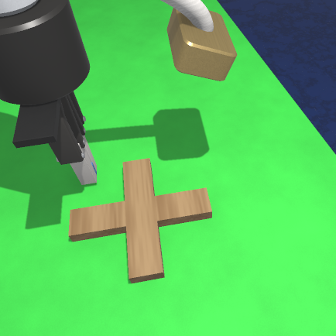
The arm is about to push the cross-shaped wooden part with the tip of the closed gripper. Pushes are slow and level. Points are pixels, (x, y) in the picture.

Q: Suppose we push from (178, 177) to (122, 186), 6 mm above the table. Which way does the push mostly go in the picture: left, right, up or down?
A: left

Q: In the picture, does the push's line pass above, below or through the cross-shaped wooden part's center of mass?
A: Above it

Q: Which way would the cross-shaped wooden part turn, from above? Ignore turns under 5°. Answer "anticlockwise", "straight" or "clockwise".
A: anticlockwise
